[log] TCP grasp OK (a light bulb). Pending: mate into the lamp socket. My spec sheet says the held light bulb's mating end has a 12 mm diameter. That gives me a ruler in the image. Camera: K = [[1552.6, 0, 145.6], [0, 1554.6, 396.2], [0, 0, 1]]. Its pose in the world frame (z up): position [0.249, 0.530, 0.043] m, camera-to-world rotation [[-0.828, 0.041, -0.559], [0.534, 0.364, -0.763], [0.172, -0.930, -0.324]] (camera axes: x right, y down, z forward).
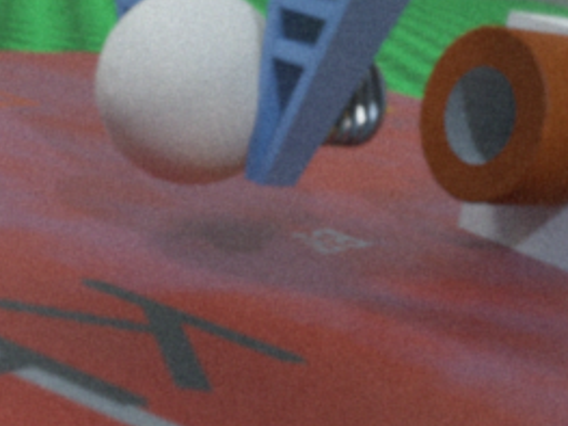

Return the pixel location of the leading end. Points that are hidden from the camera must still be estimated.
(358,101)

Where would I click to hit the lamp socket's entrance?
(479,115)

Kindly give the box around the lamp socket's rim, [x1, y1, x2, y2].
[445, 66, 516, 163]

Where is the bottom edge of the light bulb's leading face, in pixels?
(354,147)

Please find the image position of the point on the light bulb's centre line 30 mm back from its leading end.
(165,85)

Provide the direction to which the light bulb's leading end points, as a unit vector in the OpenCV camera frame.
[0.83, -0.04, 0.56]

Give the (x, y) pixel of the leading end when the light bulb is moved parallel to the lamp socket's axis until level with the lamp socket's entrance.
(471,111)

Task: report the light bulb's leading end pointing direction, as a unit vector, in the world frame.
[-1.00, 0.00, 0.00]

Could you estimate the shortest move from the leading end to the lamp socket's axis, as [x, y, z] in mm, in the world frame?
[0.0, 1.6, -0.1]

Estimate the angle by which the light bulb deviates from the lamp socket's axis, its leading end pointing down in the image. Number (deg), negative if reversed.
0.0

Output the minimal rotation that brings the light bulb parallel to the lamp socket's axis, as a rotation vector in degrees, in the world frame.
[0, 0, 0]

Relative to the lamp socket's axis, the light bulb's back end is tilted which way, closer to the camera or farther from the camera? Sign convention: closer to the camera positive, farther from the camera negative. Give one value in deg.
-0.3

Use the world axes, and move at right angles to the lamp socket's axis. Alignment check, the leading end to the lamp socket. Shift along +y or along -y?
+y

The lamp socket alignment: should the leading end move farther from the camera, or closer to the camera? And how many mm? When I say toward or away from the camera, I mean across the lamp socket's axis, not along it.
Closer, 1.5 mm

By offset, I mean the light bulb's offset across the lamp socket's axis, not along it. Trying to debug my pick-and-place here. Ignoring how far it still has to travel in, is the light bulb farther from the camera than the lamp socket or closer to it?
Farther
